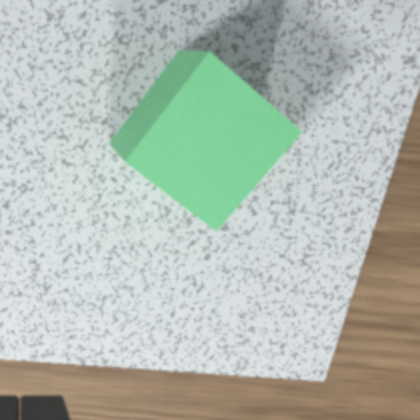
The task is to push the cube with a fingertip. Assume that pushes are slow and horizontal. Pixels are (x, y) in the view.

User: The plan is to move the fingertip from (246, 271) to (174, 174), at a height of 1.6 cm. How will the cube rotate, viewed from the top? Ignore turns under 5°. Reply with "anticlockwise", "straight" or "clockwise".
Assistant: clockwise
